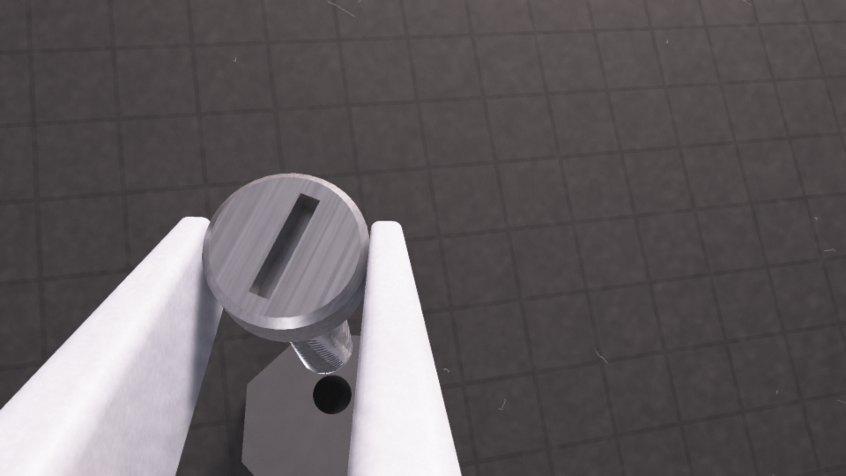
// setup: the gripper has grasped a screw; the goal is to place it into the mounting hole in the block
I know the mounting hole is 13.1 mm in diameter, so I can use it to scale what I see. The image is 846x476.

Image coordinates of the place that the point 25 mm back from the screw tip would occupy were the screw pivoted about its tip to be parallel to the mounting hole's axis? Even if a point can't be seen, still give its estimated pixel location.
(336, 336)

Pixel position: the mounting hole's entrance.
(332, 394)

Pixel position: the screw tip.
(325, 347)

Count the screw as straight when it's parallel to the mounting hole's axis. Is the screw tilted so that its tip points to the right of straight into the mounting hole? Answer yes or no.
yes

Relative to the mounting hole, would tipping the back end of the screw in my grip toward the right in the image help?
Yes

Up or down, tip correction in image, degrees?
Up 8°

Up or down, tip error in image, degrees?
Down 8°

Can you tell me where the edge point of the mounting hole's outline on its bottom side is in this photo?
(331, 414)

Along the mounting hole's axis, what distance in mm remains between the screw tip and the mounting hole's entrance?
Unclear when looking along the axis: about 69 to 95 mm. A side view would help.

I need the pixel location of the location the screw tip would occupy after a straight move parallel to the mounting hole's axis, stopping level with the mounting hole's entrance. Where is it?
(303, 369)

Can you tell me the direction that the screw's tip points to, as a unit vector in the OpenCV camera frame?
[-0.04, 0.37, 0.93]

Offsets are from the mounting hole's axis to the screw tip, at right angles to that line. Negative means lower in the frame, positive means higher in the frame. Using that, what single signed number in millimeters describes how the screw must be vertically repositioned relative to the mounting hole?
-8.1 mm

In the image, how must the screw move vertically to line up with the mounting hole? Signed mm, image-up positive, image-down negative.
-8.1 mm

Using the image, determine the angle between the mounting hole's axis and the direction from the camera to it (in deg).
5

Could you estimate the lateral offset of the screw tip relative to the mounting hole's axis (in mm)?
12.7

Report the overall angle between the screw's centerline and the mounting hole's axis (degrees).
13
